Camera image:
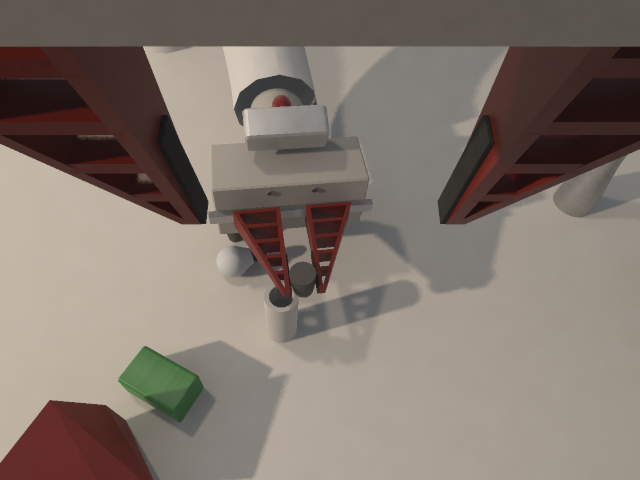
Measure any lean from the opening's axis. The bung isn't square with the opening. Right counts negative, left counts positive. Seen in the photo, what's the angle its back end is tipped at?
4°
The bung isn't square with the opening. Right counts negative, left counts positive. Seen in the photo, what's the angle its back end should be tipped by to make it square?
-4°
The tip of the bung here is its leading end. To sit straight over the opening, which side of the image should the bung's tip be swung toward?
Left
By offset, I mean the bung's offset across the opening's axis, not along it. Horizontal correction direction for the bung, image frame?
left
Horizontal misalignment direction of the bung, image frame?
right
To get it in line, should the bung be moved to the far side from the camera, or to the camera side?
To the camera side, 3 mm.
